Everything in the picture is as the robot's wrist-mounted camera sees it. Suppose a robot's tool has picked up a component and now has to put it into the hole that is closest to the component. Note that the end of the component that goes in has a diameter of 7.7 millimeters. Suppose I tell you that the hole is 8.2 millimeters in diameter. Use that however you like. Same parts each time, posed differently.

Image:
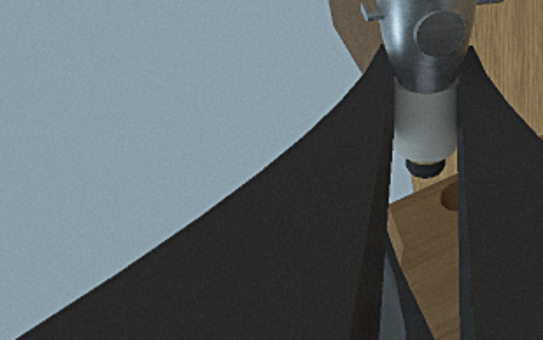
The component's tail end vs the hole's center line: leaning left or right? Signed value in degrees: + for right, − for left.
19
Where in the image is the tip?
(425, 168)
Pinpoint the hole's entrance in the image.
(460, 194)
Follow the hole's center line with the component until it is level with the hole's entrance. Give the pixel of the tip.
(439, 201)

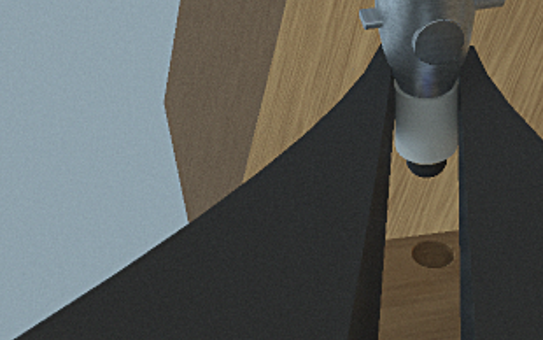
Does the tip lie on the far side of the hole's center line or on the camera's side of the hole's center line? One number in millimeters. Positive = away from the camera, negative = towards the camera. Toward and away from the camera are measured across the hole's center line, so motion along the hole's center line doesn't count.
3.0
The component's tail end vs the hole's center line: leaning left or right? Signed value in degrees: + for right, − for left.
-4
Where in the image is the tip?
(426, 166)
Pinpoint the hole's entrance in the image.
(433, 253)
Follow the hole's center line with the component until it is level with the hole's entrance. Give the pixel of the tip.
(421, 242)

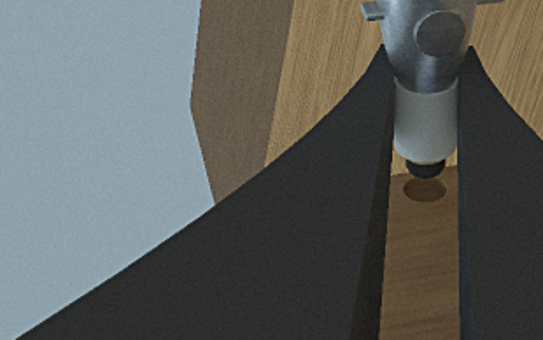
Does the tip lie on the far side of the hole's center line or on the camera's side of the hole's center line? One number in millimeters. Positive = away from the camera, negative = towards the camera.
0.0
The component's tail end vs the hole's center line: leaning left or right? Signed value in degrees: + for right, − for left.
0
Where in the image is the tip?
(425, 168)
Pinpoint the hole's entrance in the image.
(425, 188)
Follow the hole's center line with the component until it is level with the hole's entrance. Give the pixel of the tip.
(425, 188)

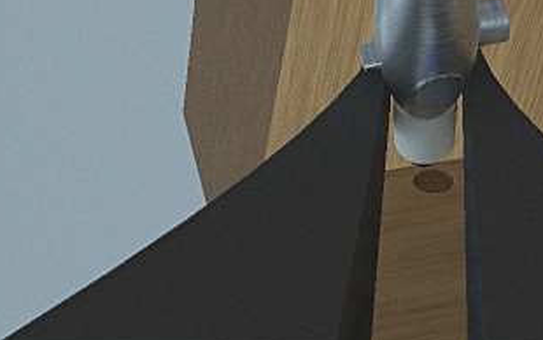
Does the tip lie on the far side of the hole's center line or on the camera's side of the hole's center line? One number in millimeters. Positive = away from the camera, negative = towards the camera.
-1.1
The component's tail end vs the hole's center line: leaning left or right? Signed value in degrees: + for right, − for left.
1
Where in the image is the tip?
(424, 152)
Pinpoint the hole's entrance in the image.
(433, 180)
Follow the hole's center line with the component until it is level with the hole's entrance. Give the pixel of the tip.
(423, 183)

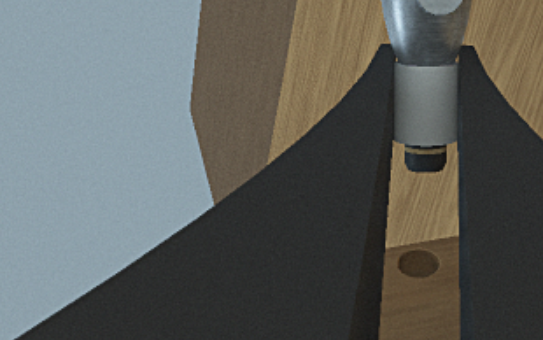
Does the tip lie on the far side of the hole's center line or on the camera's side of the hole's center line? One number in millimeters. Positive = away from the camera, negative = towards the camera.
-3.9
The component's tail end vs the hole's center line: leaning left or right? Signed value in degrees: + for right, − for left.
0
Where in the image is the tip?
(425, 168)
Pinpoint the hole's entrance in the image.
(418, 262)
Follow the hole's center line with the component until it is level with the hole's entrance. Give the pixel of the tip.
(424, 276)

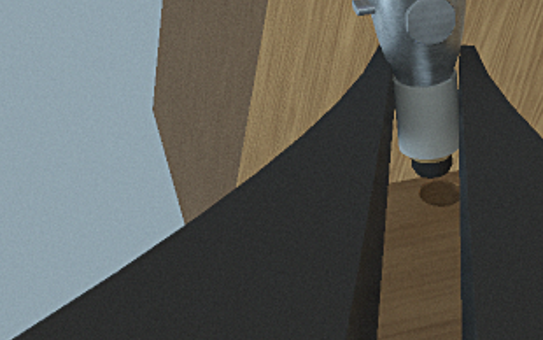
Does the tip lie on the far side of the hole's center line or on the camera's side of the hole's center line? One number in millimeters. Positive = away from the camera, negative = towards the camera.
-2.0
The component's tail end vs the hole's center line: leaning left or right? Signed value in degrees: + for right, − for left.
-5
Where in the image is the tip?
(432, 169)
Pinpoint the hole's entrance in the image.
(440, 192)
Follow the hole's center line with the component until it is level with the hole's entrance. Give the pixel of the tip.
(432, 198)

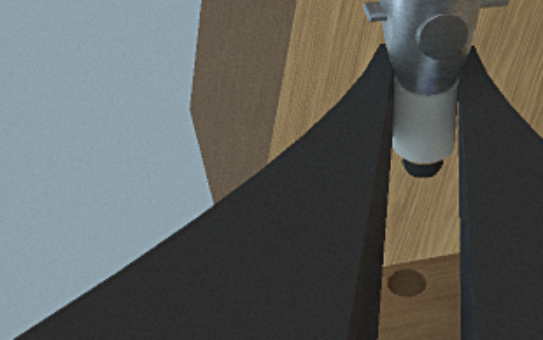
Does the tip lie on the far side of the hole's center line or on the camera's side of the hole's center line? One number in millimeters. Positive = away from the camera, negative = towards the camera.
-2.5
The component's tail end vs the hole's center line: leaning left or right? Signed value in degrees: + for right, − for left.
2
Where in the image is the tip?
(422, 167)
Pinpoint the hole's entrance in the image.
(407, 282)
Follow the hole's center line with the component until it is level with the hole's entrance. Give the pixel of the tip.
(421, 290)

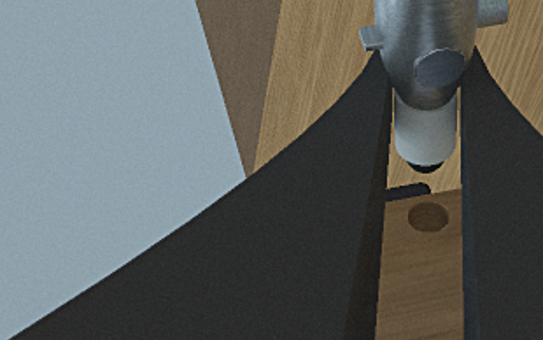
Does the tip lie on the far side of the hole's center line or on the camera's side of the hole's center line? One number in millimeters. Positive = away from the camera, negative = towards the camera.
4.4
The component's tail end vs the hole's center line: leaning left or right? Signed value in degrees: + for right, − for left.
0
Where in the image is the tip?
(425, 160)
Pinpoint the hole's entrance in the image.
(428, 216)
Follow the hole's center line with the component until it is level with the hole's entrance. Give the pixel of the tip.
(425, 200)
